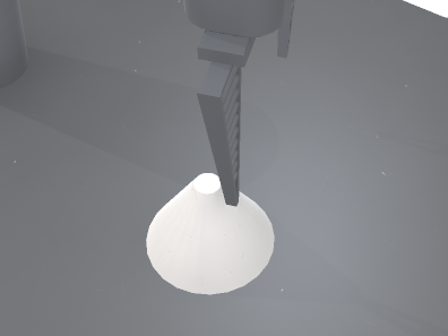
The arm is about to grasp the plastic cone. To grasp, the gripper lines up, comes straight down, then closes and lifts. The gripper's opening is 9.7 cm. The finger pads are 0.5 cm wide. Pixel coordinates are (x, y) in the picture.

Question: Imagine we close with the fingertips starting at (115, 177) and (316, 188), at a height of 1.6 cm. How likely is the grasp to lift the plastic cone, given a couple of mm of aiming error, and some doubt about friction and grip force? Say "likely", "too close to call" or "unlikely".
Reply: unlikely
